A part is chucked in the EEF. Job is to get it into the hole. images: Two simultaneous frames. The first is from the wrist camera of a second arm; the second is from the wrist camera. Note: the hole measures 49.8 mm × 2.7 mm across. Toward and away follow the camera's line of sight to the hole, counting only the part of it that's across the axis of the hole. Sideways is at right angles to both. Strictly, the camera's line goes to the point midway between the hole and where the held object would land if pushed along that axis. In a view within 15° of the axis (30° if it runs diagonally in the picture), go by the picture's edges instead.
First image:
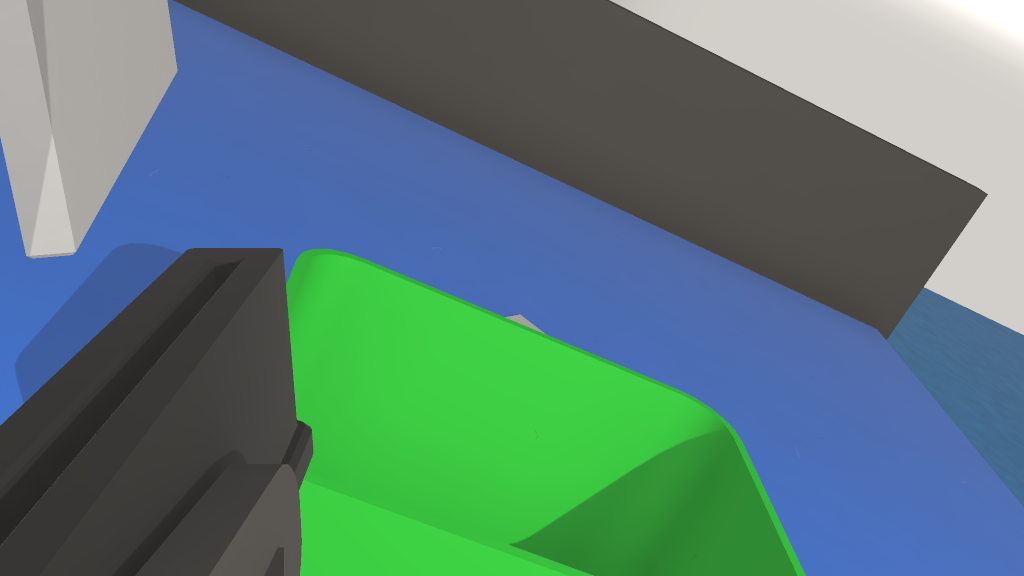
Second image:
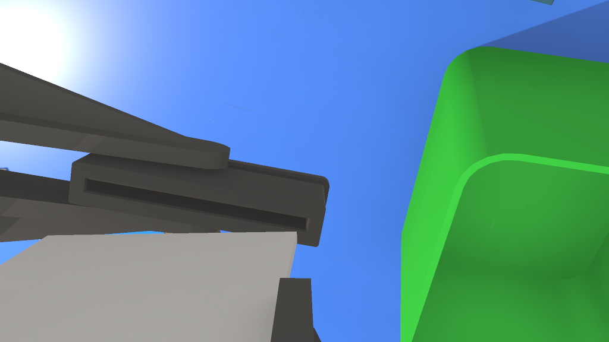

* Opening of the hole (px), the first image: [136, 359]
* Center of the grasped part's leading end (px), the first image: [128, 135]
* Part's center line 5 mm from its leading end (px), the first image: [115, 60]
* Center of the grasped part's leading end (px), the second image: [171, 238]
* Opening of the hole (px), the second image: [197, 204]
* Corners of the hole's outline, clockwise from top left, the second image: [86, 179], [307, 218], [305, 230], [85, 190]
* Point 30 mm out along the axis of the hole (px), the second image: [164, 252]
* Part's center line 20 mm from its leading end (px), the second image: [137, 276]
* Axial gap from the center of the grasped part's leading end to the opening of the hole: 17.1 mm
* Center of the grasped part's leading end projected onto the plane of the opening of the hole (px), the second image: [189, 212]
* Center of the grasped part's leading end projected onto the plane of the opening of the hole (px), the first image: [158, 367]
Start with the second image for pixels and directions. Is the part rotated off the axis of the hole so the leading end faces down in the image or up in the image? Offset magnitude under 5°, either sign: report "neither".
neither
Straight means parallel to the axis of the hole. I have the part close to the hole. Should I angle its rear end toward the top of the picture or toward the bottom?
Bottom
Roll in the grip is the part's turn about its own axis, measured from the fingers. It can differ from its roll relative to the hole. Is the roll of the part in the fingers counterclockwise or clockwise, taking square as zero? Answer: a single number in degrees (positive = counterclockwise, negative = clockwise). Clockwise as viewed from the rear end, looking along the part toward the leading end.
3
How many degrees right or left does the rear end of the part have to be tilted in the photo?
3° right.
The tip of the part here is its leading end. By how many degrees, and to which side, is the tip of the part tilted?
3° to the right
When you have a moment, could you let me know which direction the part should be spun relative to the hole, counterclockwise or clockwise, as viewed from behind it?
Clockwise
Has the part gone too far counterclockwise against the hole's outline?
Yes
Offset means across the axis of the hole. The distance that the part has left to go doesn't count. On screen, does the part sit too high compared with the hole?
No
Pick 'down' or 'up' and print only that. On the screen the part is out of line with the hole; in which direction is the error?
down
